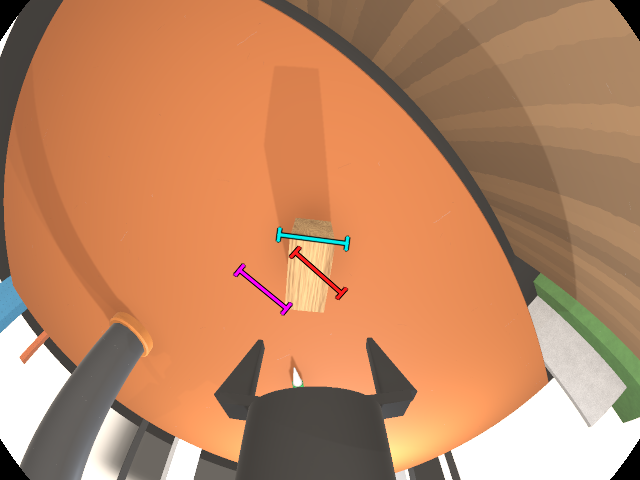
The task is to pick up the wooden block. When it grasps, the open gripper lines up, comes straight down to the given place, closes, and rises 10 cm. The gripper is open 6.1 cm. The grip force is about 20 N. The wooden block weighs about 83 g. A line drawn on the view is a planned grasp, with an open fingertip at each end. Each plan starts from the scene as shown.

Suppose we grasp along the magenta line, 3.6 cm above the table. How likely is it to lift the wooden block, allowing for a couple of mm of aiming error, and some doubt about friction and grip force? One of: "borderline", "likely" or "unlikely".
unlikely

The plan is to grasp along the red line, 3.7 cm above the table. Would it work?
No.
